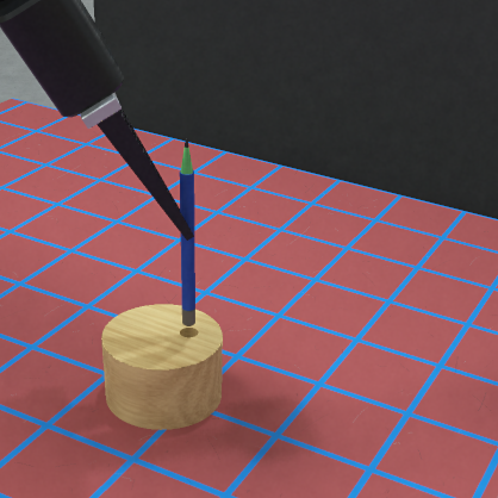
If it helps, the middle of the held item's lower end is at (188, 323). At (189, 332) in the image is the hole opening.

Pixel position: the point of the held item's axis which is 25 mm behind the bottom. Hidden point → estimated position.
(188, 286)

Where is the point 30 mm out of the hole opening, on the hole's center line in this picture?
(188, 288)

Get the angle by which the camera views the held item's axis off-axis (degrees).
58

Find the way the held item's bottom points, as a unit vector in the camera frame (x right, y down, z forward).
[-0.05, 0.81, 0.58]

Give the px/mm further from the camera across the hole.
0.9

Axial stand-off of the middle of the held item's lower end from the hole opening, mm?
6.0 mm

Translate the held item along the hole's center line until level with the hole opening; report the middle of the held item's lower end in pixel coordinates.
(188, 332)

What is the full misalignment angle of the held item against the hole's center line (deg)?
0
